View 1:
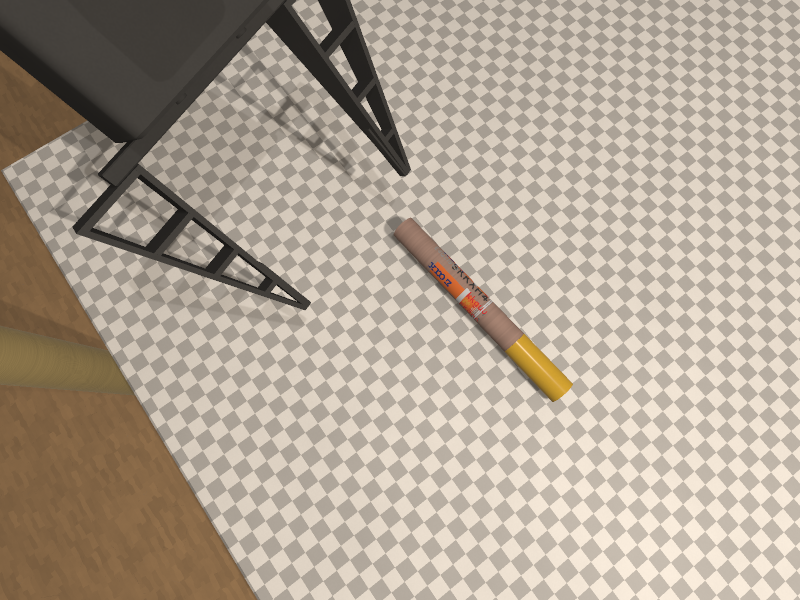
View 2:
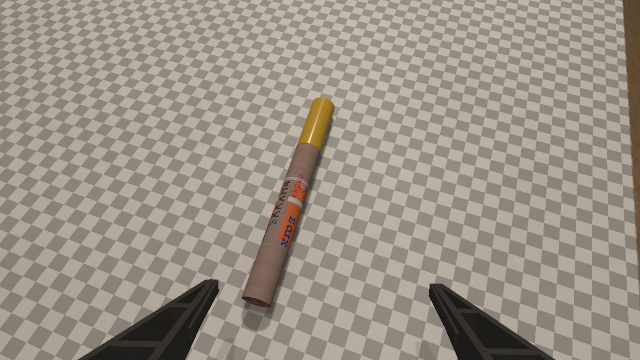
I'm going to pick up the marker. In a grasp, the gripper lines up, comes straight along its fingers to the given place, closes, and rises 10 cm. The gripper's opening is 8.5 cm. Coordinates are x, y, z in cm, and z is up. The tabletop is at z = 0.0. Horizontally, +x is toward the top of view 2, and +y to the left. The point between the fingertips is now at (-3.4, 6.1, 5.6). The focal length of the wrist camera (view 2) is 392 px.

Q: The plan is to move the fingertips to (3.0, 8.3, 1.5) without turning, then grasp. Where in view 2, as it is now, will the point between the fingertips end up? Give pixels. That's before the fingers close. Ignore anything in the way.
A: (284, 198)

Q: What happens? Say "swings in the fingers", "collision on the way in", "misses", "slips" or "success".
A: slips

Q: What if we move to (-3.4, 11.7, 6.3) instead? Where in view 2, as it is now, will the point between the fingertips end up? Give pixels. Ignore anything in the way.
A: (180, 282)

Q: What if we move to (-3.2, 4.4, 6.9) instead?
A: (367, 270)
